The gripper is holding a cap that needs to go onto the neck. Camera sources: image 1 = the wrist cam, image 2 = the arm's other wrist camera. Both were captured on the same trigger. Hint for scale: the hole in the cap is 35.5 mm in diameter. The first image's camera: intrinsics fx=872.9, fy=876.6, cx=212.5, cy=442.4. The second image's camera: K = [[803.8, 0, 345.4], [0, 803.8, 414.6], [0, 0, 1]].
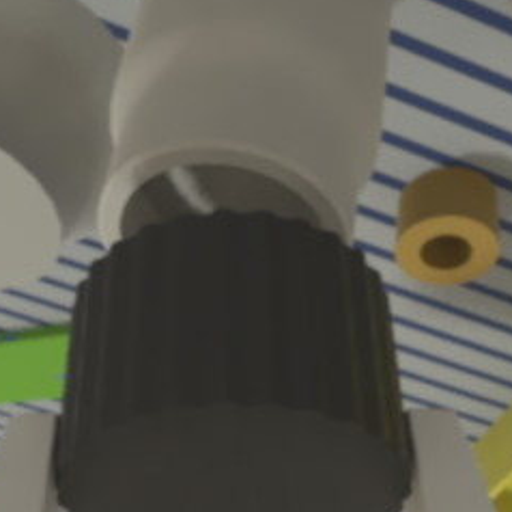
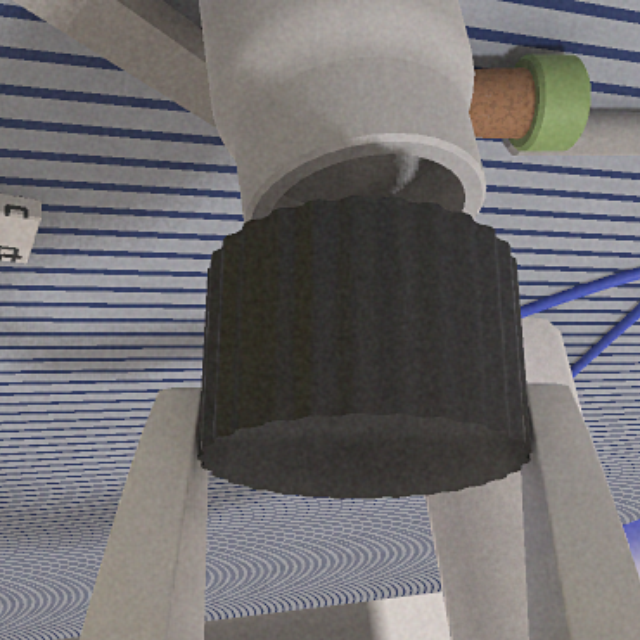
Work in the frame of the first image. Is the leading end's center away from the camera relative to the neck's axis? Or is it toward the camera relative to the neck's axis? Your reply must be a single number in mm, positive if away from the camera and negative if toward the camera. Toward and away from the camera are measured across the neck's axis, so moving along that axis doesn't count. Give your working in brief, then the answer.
The first image: leading end at (230, 324), neck at (223, 245)
The second image: leading end at (361, 282), neck at (366, 218)
Let g be the gap along the axis, d the offset away from the first image's camera, and s the offset to the right in the first image
s ≈ 2.8 mm
In the first image it looks 9.8 mm out along the axis: 0.75 g + 0.66 d - 0.01 s = 9.8
In the second image it looks 8.0 mm out along the axis: 0.85 g - 0.52 d - 0.12 s = 8.0
Solving: g = 11.2 mm, d = 2.2 mm
Answer: 2.2
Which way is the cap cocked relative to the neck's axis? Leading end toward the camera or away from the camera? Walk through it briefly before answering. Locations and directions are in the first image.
If it were straight, the cap would be seen about 54° from end-on
It's seen about 52° from end-on
Its rear end leans 54 - 52 = 2° toward the camera, so its leading end points away from the camera
Answer: Away
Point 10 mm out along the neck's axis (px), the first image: (212, 303)
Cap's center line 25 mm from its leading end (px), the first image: (232, 495)
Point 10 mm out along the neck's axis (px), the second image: (378, 280)
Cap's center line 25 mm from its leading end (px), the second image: (364, 460)
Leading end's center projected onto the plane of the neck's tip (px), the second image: (348, 211)
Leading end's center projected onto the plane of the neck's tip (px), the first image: (241, 259)
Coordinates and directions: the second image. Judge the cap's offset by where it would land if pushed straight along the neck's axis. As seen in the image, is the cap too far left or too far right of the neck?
Too far left
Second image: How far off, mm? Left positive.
2.3 mm
